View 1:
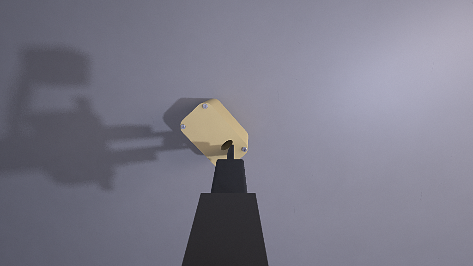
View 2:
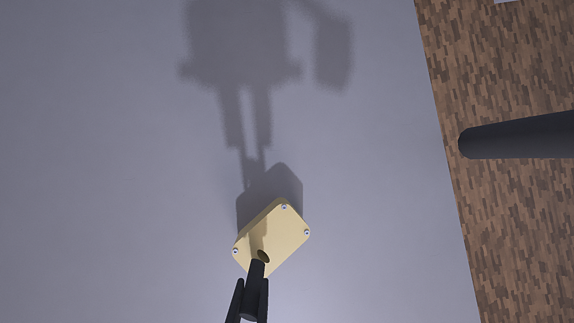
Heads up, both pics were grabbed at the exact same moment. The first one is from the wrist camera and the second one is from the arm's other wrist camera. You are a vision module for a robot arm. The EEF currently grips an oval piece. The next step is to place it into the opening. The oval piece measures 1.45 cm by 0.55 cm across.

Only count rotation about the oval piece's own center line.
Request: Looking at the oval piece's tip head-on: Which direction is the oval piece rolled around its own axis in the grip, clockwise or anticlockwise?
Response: Anticlockwise
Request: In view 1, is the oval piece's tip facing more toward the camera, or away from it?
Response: Away
